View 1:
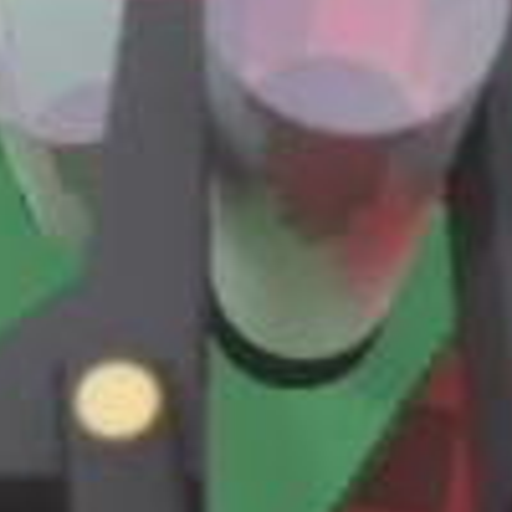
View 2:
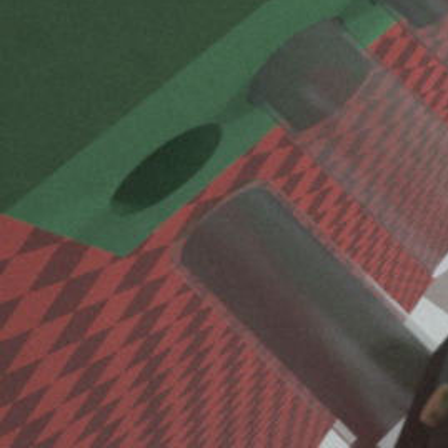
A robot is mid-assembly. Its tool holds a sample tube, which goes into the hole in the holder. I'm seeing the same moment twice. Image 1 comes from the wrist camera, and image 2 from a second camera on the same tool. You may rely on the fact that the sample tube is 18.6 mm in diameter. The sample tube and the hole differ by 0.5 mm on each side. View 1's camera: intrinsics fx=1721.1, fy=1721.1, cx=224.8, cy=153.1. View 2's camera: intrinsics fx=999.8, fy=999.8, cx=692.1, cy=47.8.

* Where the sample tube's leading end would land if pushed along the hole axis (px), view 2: [170, 170]
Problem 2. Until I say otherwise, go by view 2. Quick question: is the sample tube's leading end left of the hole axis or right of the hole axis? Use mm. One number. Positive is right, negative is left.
0.1
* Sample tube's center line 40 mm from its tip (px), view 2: [401, 400]
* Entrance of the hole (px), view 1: [295, 300]
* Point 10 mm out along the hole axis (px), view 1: [299, 279]
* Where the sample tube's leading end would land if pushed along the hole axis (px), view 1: [299, 292]
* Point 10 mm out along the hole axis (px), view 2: [212, 214]
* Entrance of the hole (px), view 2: [168, 169]
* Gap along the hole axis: 10.8 mm
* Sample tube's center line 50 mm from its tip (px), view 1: [333, 115]
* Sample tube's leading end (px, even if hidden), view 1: [303, 270]
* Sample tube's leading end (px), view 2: [218, 218]
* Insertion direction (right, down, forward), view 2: [-0.73, -0.67, 0.09]
